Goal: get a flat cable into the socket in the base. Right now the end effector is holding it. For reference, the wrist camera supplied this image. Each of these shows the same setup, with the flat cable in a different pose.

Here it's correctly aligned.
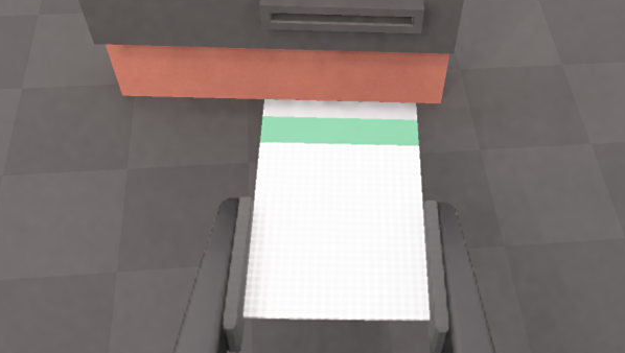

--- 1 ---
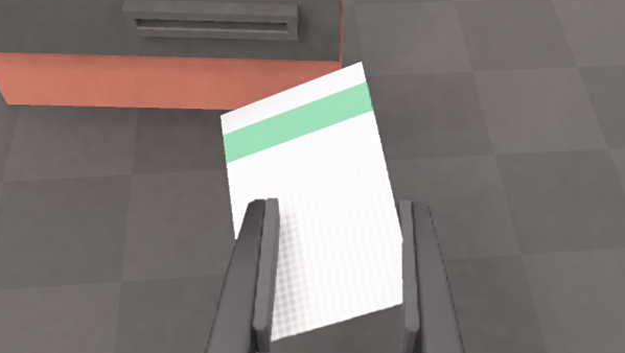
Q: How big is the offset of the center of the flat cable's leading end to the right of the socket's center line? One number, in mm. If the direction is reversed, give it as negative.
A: 15
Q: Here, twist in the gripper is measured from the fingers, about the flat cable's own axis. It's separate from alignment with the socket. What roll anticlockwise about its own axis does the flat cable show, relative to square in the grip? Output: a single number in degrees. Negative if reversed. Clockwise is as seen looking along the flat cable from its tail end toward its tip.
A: 22.0
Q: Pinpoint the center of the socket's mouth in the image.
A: (211, 26)

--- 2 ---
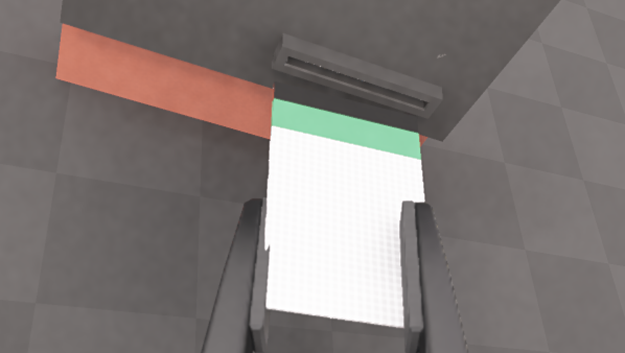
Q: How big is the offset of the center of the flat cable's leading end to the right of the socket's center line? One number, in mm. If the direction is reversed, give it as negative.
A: -2
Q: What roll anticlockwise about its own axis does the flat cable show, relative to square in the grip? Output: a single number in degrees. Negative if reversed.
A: -19.1
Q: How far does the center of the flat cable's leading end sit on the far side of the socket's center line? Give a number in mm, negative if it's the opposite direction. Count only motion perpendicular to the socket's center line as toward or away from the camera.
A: -1
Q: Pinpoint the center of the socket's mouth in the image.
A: (359, 84)

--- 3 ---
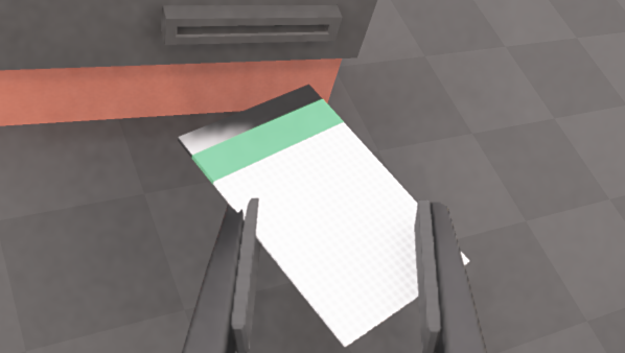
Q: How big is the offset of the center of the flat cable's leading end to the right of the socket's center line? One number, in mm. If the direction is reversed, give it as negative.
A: -6
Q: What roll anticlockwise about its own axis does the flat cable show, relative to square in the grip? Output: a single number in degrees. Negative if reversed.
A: -17.2
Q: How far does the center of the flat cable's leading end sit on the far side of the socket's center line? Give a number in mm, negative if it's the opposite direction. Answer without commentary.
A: 1
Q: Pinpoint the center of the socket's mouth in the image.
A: (256, 30)
